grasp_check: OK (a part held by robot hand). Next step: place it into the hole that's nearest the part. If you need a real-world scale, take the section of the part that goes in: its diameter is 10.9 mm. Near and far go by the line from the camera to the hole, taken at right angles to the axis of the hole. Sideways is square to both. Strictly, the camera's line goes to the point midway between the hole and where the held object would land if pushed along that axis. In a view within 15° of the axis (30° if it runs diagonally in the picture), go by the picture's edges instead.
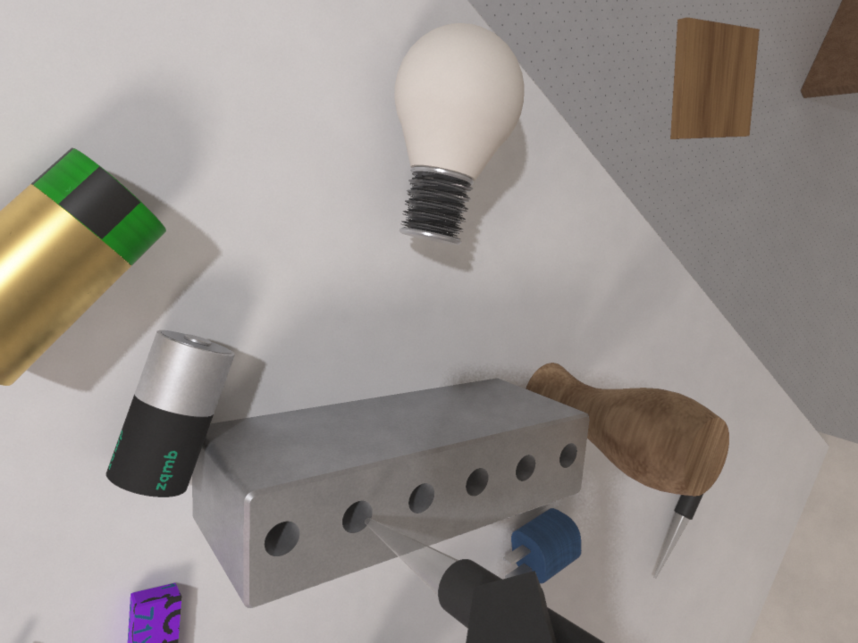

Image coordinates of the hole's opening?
(357, 516)
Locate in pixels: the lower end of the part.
(367, 521)
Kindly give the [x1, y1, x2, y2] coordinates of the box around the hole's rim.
[342, 500, 372, 533]
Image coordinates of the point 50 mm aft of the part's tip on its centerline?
(457, 584)
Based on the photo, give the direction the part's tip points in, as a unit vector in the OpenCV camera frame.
[-0.55, -0.04, 0.84]
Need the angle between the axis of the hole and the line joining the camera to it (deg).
41.4 deg
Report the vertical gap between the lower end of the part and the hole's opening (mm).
5.6 mm
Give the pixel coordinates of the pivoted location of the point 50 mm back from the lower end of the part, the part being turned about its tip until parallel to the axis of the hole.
(464, 610)
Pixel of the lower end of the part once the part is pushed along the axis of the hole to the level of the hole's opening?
(359, 513)
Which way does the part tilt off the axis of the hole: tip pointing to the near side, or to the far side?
Far side
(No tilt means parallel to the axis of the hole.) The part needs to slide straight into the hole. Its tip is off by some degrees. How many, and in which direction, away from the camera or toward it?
8.7 degrees, away from the camera.
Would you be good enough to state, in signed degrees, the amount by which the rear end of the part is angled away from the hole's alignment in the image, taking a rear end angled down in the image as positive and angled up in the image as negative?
-4.0°
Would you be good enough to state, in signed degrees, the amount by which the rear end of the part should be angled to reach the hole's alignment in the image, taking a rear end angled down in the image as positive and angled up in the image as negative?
+4.0°
